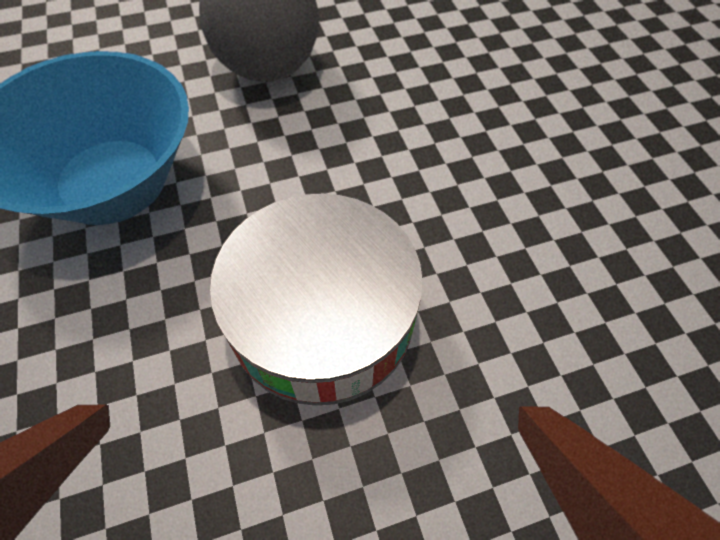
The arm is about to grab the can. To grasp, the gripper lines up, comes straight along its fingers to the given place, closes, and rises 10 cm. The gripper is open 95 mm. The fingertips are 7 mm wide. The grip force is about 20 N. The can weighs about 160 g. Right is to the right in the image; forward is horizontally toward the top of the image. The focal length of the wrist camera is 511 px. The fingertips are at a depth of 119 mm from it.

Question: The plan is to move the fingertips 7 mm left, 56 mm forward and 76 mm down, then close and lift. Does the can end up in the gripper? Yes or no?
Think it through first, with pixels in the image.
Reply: Open fingertips: (201, 327) and (430, 328)
Their height above the table: 19 mm
Way in: clear.
The fingers overlap it by 24 mm from their tips.
Width at the pads: 79 mm
Once gripped, the pads press on it about 20° from head-on.
Weight: about 160 g
Center of mass: (319, 296)
The pads can hold that.
Answer: Yes

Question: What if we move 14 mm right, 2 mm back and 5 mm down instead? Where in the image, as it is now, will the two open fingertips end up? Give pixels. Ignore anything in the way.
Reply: (176, 430) and (573, 432)

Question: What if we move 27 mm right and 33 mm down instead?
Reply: (251, 446) and (579, 447)

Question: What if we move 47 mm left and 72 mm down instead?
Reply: (60, 469) and (329, 470)

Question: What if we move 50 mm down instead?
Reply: (175, 457) and (475, 458)

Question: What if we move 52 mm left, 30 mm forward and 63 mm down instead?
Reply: (59, 377) and (317, 378)

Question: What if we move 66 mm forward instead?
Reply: (164, 193) and (483, 195)

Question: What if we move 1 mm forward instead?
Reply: (110, 412) and (518, 414)
